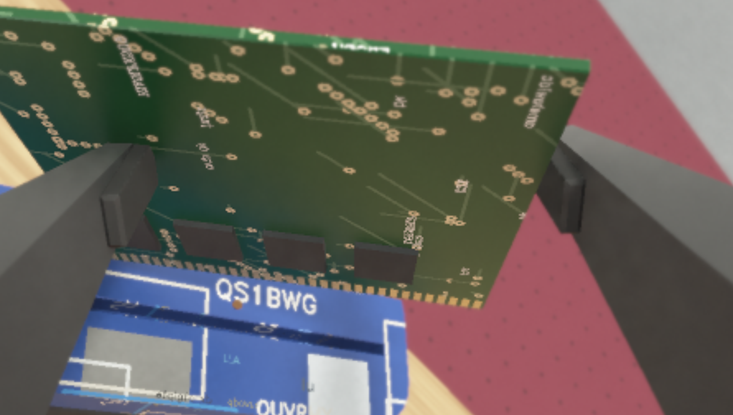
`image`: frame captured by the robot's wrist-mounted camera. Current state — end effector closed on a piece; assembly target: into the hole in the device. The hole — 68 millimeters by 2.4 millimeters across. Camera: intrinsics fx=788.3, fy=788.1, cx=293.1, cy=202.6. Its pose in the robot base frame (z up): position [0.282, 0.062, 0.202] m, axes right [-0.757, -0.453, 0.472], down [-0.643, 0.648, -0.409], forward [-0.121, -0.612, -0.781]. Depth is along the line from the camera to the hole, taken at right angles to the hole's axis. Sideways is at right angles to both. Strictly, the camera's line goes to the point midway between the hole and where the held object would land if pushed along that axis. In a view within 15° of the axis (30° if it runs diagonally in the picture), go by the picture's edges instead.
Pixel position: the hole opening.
[236, 326]
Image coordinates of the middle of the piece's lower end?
[289, 279]
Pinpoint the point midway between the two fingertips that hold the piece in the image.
[337, 155]
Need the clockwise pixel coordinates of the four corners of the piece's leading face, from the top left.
[115, 251], [475, 299], [474, 308], [113, 259]
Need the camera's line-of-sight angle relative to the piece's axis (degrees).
21
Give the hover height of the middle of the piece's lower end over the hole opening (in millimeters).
18.1
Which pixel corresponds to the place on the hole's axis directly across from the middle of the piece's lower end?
[279, 296]
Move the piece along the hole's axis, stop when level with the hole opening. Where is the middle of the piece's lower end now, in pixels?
[245, 310]
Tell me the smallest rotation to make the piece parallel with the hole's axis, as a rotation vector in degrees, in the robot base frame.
[17, -27, 0]
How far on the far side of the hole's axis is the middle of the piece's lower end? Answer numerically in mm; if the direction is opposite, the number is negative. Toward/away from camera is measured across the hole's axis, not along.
3.7
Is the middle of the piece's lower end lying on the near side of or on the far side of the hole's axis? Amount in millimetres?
3.7 mm to the far side
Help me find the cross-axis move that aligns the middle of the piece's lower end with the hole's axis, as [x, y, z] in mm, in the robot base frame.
[-0.2, 3.9, 0.0]
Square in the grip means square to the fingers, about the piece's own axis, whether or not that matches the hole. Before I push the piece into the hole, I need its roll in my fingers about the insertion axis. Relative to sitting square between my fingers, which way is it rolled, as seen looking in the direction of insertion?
Clockwise
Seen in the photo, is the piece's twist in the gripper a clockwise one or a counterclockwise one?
It's a clockwise twist.
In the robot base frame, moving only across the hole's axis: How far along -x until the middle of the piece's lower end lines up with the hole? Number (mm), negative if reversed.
0.2
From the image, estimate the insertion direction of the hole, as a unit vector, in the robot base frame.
[0.00, 0.00, -1.00]
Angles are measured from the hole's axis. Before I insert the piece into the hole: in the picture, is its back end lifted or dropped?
Lifted
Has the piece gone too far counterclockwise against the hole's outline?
No
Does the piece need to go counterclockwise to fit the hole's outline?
Yes
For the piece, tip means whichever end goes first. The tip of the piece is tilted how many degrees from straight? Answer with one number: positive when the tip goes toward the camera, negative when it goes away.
-26°
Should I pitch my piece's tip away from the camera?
No.
